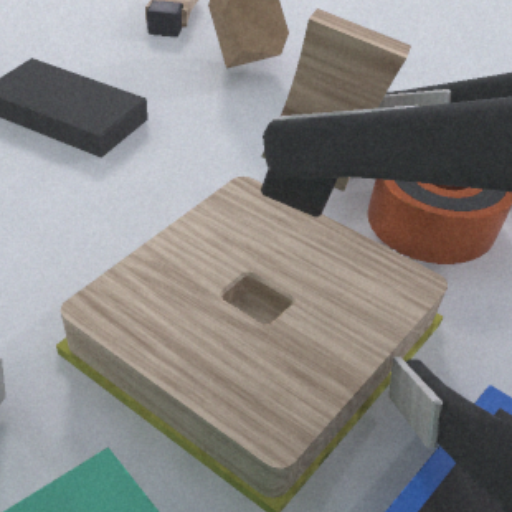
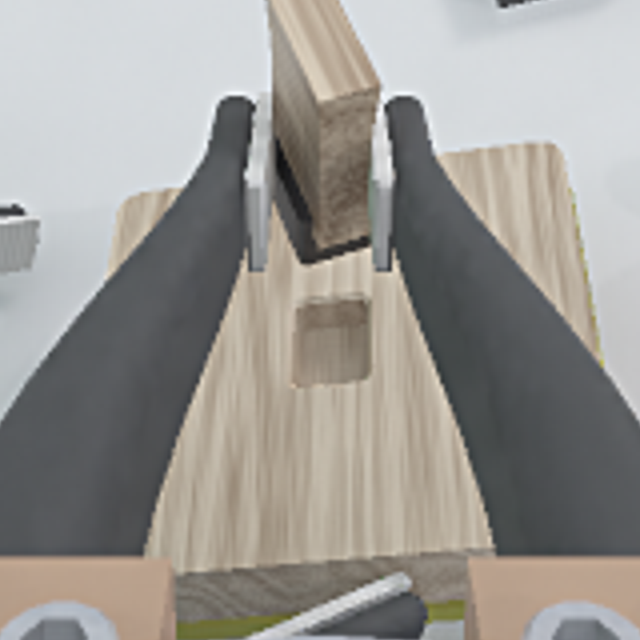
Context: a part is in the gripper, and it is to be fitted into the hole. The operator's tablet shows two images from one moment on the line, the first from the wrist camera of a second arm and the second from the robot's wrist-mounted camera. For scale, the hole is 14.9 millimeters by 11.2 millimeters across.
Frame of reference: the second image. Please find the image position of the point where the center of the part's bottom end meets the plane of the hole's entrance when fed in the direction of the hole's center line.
[360, 355]
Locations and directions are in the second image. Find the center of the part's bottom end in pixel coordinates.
[320, 216]
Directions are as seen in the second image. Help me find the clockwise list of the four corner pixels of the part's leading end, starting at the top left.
[268, 187], [337, 167], [374, 245], [301, 267]
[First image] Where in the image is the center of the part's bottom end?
[294, 195]
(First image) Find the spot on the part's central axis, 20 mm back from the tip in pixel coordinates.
[330, 108]
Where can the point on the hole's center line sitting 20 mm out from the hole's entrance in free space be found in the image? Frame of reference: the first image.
[264, 235]
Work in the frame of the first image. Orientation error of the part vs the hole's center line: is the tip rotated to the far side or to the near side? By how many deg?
6° to the near side
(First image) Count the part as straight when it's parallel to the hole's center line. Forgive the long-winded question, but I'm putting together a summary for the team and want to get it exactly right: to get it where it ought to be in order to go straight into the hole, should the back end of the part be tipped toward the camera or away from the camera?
Toward
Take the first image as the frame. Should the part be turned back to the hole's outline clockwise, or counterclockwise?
clockwise
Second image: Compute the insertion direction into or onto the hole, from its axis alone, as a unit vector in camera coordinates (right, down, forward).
[0.19, 0.71, 0.67]
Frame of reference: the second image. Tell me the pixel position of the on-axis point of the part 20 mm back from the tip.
[320, 116]
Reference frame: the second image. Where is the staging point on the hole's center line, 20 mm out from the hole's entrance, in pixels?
[301, 250]
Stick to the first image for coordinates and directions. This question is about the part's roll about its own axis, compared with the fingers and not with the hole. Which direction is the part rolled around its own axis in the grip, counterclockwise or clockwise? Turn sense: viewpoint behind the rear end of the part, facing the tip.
counterclockwise
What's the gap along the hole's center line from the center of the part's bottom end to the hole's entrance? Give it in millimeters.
30.0 mm
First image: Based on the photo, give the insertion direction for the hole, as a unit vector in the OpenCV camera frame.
[-0.01, 0.61, 0.79]
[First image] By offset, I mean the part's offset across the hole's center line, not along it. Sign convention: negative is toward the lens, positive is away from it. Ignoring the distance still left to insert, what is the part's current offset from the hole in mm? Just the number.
2.2
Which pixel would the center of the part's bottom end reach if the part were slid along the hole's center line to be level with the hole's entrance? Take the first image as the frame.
[279, 293]
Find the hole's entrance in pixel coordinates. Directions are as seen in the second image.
[329, 339]
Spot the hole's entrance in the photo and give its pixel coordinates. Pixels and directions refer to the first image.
[257, 297]
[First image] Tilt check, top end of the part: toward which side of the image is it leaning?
Right
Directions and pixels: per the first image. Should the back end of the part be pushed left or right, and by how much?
Left, 12°
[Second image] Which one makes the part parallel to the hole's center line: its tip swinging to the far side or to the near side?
near side
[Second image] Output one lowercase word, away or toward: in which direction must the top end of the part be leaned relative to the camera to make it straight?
away
